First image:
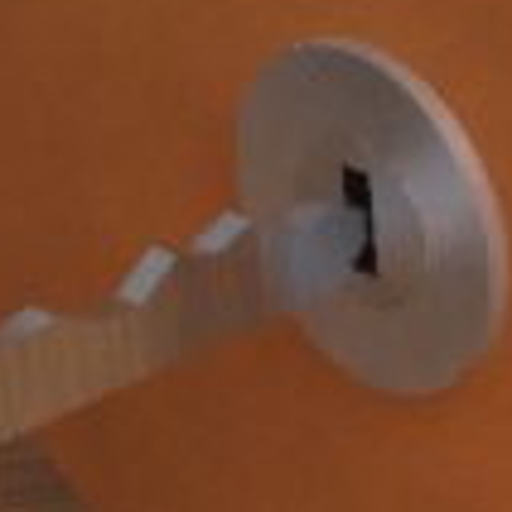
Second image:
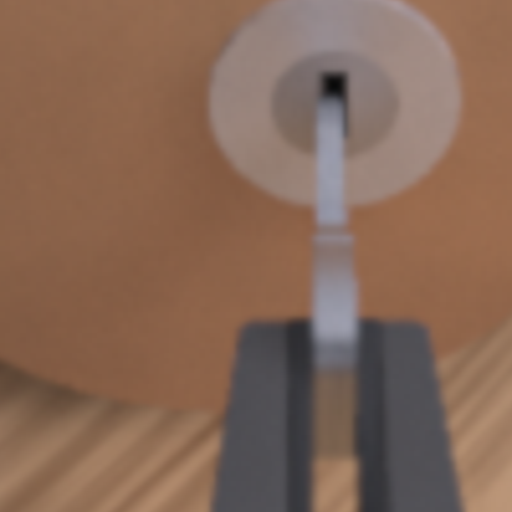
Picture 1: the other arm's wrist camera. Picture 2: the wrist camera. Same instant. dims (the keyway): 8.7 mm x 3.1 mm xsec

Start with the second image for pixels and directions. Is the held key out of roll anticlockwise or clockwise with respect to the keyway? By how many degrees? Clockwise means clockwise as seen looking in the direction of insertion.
0°
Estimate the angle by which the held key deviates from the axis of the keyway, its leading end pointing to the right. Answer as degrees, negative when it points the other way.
0
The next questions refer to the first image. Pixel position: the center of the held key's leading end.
(352, 220)
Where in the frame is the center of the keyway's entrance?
(360, 221)
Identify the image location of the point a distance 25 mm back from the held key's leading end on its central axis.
(53, 351)
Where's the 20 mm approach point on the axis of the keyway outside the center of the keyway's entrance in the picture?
(125, 322)
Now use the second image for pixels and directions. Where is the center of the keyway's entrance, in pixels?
(334, 106)
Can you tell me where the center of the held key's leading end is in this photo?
(329, 107)
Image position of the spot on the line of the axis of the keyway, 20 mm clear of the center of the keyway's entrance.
(337, 213)
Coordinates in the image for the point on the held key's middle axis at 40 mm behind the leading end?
(333, 344)
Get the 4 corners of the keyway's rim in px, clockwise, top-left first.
(320, 72), (349, 72), (348, 138), (320, 138)
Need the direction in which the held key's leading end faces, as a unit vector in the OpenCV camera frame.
[0.00, -0.66, 0.75]
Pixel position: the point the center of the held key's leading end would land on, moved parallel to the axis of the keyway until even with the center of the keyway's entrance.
(329, 106)
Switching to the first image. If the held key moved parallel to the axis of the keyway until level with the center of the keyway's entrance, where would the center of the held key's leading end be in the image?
(354, 219)
